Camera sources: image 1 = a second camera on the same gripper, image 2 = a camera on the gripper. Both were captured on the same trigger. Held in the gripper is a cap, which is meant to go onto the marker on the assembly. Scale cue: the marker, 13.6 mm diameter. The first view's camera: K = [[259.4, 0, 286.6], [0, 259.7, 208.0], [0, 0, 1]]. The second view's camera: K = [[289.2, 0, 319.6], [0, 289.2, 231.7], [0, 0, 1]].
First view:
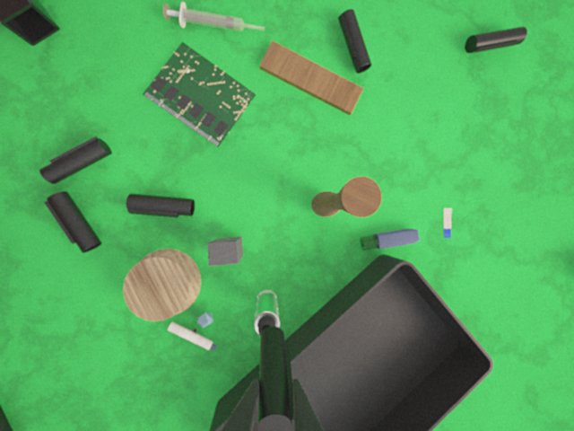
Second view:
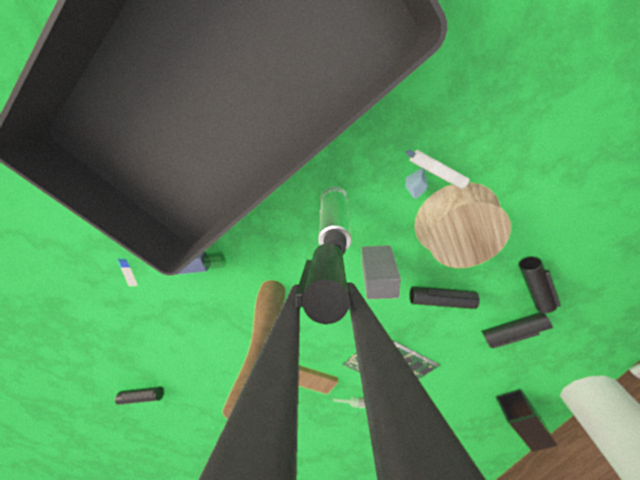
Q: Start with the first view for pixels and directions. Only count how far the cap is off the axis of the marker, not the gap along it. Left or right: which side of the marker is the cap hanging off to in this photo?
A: right
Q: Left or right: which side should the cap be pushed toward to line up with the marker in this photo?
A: left
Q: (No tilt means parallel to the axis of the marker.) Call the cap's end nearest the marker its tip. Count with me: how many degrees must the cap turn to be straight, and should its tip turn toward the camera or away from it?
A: 21 degrees, away from the camera.
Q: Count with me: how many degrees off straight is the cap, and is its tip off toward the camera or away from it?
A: 21 degrees, toward the camera.
